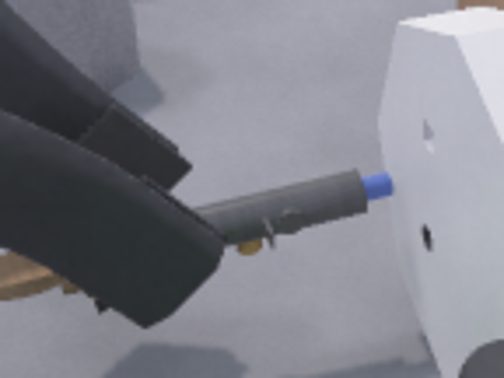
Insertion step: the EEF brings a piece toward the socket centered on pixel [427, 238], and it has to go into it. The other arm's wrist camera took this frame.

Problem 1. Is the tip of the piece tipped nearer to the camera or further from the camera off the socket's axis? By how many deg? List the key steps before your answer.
If it were straight, the piece would be seen about 73° from end-on
It's seen about 76° from end-on
Its rear end leans 76 - 73 = 3° further from the camera, so its tip points nearer to the camera
So: nearer, 3 deg

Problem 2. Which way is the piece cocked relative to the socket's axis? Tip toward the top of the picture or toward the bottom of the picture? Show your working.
Tip at (389, 183)
50 mm back along its center line: (72, 261)
If it were straight, that would be at (71, 251)
The difference has a component of 9.5 px toward the bottom of the picture
At about 6.84 px/mm, that's 9.5 / 6.84 = 1.4 mm
Its rear end leans asin(1.4 / 50) = 2° that way, so its tip points toward the top of the picture
So: up

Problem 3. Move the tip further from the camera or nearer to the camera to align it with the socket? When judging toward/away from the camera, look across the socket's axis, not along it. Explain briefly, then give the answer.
Tip at (389, 183), socket at (427, 238)
Gap along the axis ≈ 1.0 mm
Pushed straight in, it lands at (395, 182)
Its miss has a component of 18.9 px further from the camera
Scale that way ≈ 1.91 px/mm
Offset = 18.9 / 1.91 = 9.9 mm
So: nearer
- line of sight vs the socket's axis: 73 deg
